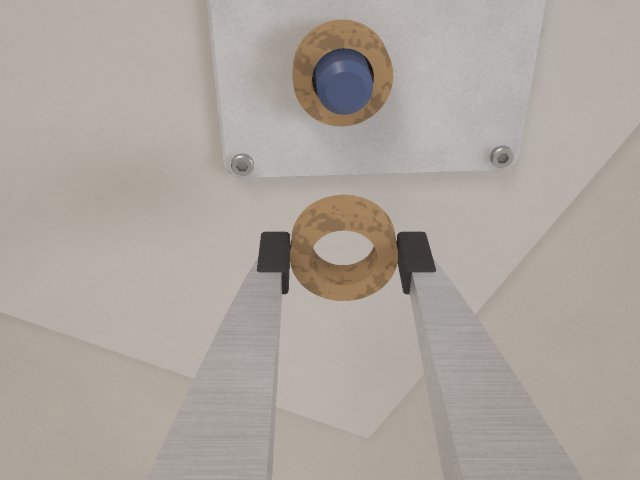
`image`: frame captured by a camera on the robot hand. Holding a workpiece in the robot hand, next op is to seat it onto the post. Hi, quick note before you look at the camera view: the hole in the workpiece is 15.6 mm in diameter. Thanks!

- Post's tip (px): [345, 91]
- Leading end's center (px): [343, 239]
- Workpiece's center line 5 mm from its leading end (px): [343, 250]
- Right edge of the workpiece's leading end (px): [394, 232]
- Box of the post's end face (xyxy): [325, 71, 365, 110]
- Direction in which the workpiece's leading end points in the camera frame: [0.03, -0.55, 0.83]
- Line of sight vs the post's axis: 20°
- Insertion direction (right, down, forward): [-0.03, -0.55, 0.83]
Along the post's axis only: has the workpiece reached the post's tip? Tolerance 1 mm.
No
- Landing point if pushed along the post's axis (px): [338, 204]
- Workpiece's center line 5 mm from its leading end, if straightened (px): [344, 250]
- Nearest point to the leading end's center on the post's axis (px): [351, 119]
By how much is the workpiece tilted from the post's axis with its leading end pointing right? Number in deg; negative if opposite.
3
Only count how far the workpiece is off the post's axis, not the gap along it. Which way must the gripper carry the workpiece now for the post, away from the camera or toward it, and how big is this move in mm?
Toward the camera, 30 mm.
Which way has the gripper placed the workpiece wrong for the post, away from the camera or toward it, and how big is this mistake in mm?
Away from the camera, 30 mm.
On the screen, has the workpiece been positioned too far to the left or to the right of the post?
It has been positioned too far to the left.
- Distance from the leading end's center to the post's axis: 31 mm
